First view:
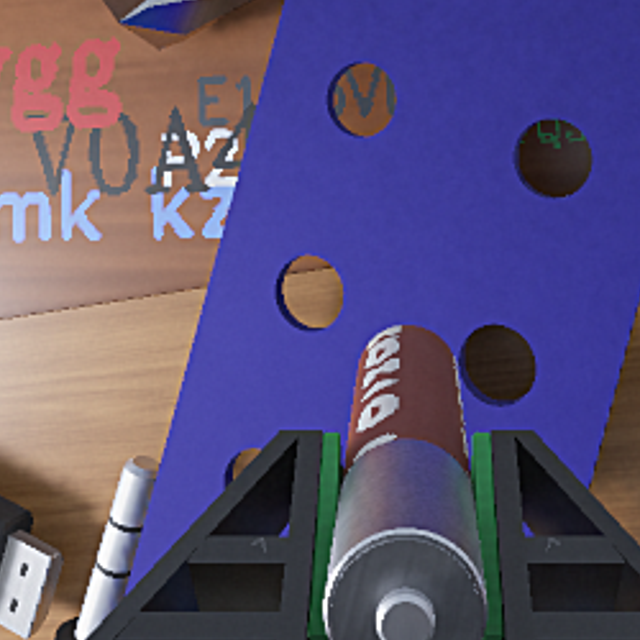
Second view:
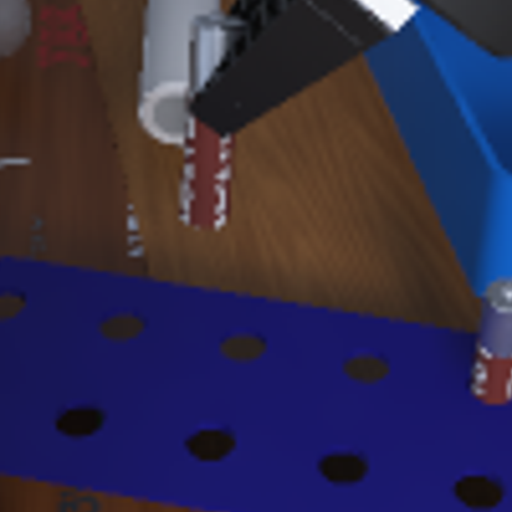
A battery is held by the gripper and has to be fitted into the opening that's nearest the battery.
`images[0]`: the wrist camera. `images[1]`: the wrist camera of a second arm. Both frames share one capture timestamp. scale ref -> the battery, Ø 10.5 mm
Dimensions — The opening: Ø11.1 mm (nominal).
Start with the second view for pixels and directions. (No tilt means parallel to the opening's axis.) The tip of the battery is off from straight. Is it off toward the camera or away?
toward
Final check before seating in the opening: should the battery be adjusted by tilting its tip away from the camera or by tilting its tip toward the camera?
It should be adjusted by tilting its tip 19° away from the camera.
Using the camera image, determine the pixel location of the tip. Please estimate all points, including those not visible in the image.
(204, 219)
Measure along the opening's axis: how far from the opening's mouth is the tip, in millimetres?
39.3 mm
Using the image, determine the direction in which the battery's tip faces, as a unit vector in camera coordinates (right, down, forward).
[-0.11, 0.92, 0.37]
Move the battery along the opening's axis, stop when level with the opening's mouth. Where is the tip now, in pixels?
(208, 344)
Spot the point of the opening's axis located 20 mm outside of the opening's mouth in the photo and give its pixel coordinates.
(242, 283)
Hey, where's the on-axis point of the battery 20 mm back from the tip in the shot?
(210, 131)
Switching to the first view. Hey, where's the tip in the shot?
(407, 374)
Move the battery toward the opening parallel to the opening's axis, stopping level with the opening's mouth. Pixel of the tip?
(498, 305)
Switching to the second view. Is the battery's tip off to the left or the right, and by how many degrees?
The left, 5°
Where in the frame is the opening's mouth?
(242, 344)
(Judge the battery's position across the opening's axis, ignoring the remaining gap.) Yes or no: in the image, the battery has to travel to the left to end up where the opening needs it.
No
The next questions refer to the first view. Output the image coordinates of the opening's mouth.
(497, 365)
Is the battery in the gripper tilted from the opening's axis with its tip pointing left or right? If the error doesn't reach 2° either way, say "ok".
left
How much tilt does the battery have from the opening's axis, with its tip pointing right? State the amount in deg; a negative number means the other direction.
-19
